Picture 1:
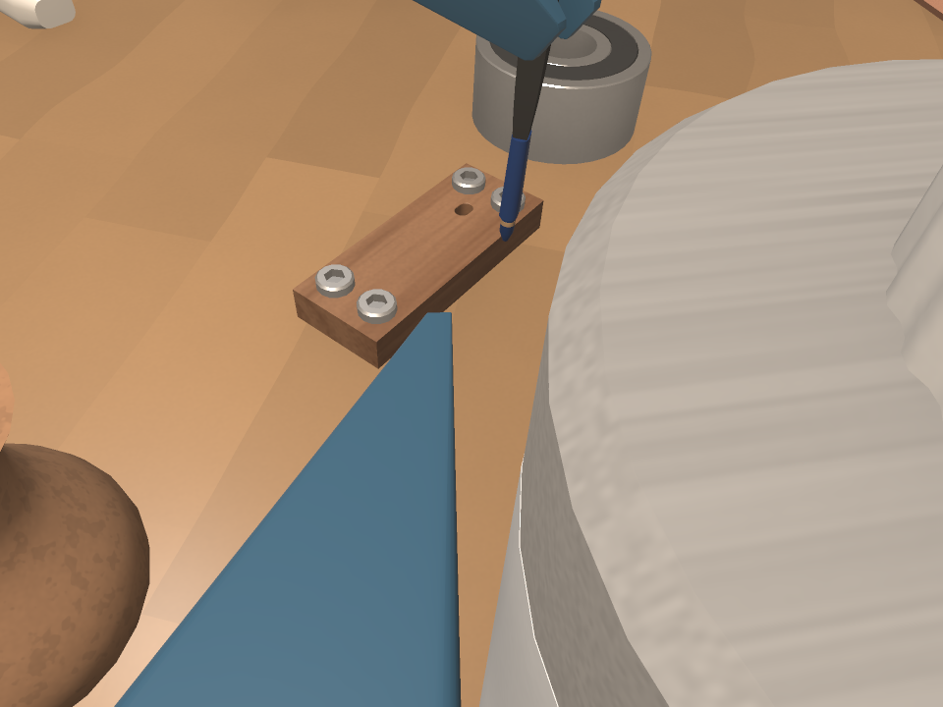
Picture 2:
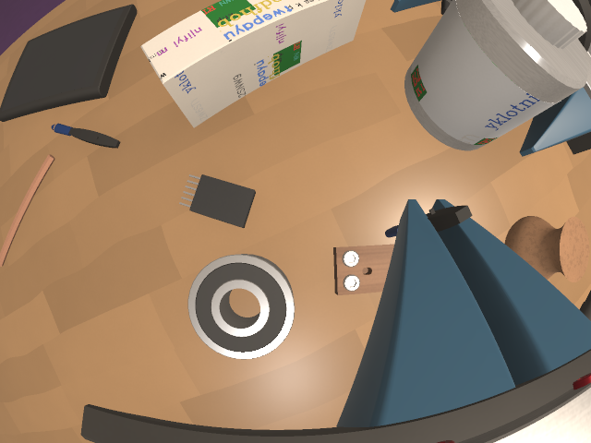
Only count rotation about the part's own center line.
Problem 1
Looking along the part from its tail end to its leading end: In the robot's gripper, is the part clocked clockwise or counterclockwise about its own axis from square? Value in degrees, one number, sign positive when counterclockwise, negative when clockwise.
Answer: 25

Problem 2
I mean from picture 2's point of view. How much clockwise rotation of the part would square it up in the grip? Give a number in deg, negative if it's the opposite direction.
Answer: 25

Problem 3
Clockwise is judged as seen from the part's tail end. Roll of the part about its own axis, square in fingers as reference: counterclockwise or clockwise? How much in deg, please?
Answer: 25° counterclockwise

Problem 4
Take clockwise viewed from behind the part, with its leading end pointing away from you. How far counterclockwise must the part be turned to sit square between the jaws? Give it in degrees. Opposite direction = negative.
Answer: -25
